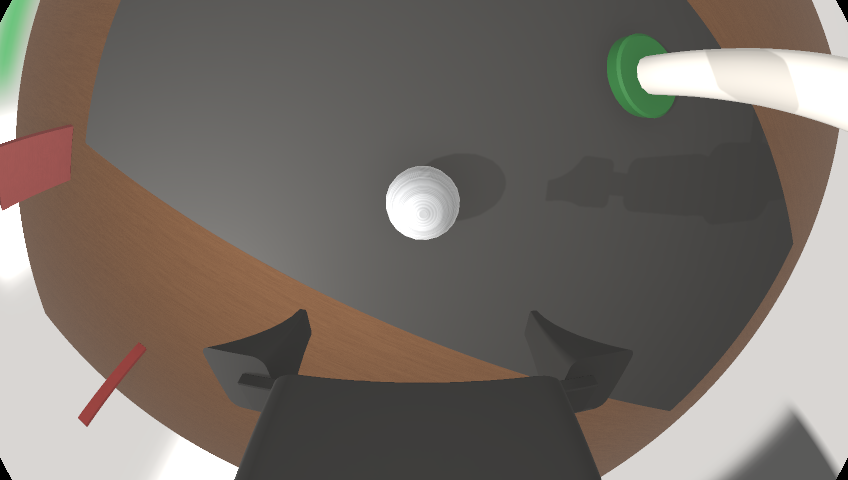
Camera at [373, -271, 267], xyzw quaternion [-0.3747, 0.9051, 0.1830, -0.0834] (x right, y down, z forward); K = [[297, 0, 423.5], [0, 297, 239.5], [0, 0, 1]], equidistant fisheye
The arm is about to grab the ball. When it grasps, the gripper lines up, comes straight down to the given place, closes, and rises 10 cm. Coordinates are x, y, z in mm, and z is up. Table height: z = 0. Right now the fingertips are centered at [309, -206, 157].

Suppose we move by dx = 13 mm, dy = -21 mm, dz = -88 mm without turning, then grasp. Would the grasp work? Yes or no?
No
